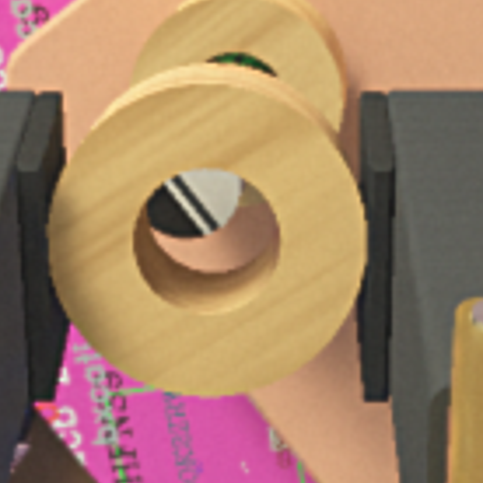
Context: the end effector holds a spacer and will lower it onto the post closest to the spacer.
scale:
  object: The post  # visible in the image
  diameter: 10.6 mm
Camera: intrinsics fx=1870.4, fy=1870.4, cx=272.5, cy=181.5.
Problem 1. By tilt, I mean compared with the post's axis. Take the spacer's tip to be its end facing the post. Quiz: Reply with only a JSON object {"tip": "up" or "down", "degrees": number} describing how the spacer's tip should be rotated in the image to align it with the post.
{"tip": "up", "degrees": 3}
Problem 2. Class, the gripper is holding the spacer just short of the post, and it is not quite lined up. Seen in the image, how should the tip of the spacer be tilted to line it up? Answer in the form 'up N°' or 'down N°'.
up 3°
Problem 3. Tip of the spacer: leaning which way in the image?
Left
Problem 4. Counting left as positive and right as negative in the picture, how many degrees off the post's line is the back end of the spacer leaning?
-4°
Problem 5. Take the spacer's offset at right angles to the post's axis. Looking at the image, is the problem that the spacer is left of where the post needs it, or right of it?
It's right of it.
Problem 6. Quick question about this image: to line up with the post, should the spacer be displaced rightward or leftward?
It should be displaced leftward.
